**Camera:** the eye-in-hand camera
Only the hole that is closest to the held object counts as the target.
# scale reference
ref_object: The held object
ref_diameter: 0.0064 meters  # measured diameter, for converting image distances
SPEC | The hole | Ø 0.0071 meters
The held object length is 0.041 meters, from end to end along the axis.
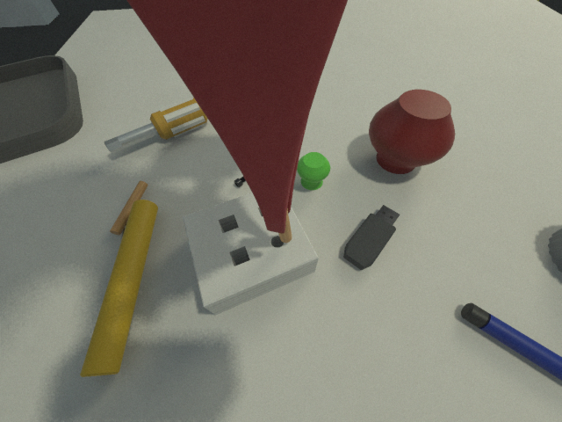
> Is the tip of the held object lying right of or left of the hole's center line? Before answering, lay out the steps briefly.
Tip at [286, 237], hole at [277, 241]
Gap along the axis ≈ 4.8 mm
Pushed straight in, it lands at [286, 241]
Its miss has a component of 8.9 px right
Scale that way ≈ 1.86 px/mm
Offset = 8.9 / 1.86 = 4.8 mm
So: Right
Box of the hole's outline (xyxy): [270, 235, 283, 247]
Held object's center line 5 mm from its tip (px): [285, 233]
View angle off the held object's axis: 21 degrees
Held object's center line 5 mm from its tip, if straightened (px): [285, 232]
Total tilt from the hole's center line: 7 degrees
